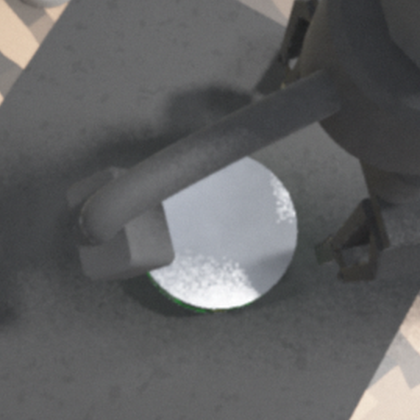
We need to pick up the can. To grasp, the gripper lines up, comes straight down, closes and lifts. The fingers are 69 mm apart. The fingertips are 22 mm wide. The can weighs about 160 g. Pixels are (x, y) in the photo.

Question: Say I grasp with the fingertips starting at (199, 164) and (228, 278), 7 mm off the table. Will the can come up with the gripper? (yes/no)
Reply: no
